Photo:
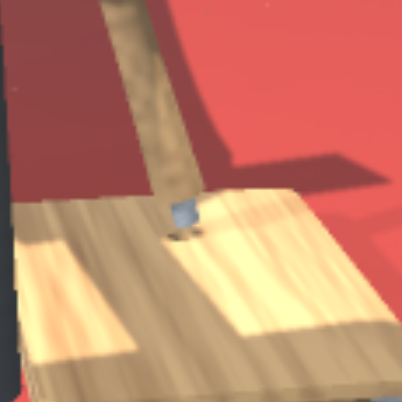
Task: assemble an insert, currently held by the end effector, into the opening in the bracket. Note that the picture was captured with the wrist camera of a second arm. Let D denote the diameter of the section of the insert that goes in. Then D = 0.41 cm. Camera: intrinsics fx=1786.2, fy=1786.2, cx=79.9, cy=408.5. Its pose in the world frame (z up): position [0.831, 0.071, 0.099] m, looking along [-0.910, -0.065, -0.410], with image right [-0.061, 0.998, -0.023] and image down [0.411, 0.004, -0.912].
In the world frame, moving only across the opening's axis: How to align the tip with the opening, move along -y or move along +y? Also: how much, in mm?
-y, 1.2 mm
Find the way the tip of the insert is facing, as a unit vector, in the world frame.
[0.03, 0.28, -0.96]
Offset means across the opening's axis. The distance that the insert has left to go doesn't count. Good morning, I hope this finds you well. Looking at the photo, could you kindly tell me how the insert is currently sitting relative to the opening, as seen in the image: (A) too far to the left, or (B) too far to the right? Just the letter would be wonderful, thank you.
B
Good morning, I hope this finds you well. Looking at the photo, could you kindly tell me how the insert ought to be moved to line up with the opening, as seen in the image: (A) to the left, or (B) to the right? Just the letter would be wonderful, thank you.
A
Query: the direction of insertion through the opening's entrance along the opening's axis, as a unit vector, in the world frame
[0.00, 0.00, -1.00]
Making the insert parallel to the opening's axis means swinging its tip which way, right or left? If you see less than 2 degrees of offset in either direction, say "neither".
left
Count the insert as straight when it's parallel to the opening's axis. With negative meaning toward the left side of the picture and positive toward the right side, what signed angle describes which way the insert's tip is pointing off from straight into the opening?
+16.1°
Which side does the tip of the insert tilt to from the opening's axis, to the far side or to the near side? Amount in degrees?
near side, 2.0 degrees
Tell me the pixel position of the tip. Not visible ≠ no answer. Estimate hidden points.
(188, 223)
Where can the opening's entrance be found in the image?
(181, 236)
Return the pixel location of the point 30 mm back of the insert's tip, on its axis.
(134, 42)
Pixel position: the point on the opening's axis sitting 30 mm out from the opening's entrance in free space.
(181, 49)
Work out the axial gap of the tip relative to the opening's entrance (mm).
2.0 mm
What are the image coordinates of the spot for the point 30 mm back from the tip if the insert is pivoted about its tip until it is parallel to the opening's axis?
(188, 35)
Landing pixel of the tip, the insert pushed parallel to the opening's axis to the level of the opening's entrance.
(188, 235)
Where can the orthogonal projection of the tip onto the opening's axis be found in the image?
(181, 224)
